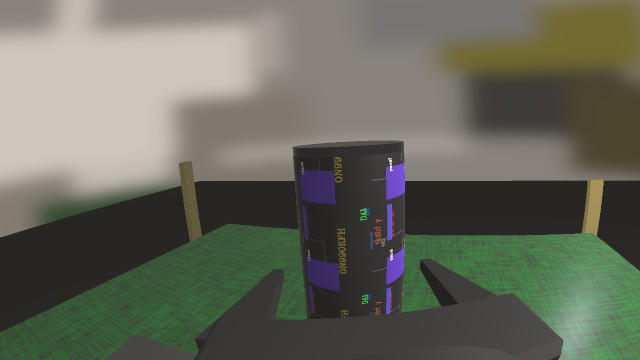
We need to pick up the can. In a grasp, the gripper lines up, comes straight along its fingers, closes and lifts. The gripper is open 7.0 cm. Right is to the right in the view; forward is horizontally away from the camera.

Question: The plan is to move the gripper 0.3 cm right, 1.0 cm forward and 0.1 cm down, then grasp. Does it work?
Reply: No.
